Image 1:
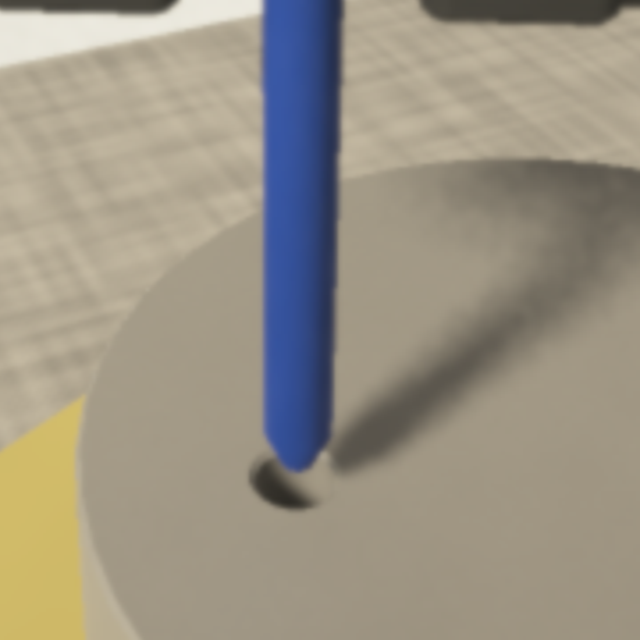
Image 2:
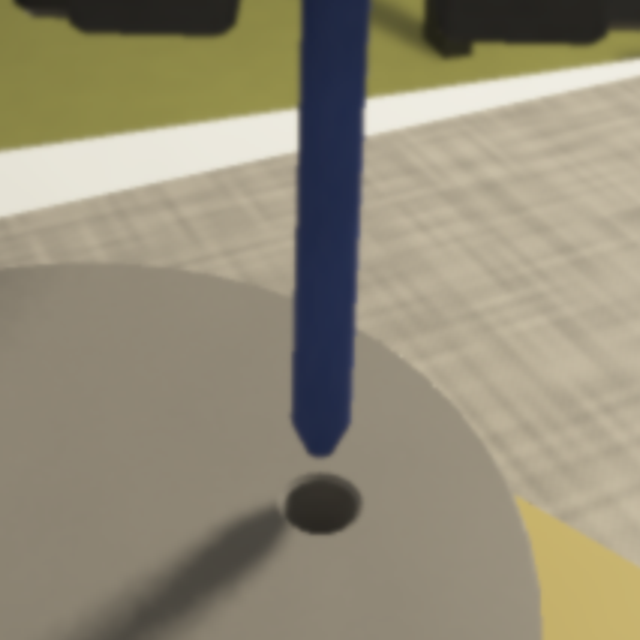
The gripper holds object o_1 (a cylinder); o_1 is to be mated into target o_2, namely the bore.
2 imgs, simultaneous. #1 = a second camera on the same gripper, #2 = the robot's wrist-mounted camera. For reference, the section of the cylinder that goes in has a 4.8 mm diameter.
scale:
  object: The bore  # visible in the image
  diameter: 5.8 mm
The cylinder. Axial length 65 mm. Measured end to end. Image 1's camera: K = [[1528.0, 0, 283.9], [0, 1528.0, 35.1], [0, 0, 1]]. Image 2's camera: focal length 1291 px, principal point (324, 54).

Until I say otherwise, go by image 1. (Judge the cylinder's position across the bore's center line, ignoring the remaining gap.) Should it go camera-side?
No.
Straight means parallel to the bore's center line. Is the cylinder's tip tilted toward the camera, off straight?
No.
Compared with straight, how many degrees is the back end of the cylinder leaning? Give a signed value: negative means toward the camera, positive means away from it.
-3°
